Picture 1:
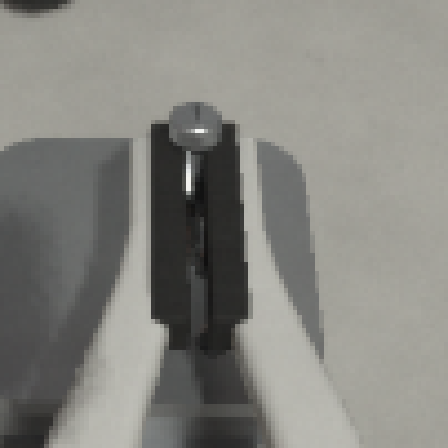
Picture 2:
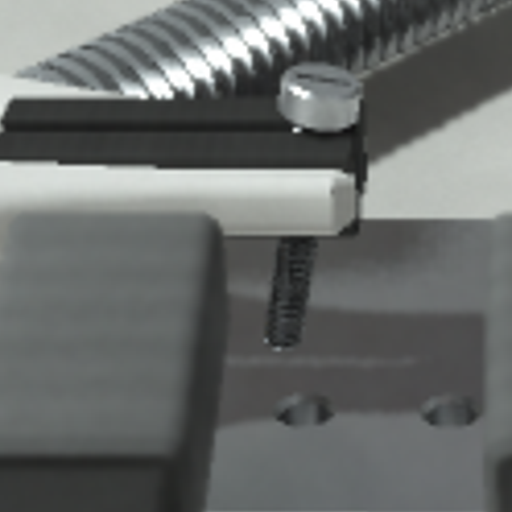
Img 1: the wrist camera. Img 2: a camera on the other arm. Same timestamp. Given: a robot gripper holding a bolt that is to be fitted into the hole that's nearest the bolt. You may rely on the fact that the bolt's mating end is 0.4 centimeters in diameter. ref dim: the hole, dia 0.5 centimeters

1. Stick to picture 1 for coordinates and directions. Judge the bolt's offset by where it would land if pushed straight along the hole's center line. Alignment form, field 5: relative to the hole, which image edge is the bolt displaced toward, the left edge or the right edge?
Left edge

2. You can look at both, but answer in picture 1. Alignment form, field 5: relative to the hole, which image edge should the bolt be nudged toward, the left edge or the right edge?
Right edge

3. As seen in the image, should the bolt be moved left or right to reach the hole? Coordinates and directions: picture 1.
Right

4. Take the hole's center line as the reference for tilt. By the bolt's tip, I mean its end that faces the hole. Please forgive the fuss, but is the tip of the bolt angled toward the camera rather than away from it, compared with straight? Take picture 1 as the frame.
Yes

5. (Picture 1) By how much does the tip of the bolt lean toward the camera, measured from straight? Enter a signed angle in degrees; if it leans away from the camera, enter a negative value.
10.5°

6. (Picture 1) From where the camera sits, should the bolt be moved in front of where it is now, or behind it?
behind

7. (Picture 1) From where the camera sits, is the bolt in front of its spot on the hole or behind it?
in front
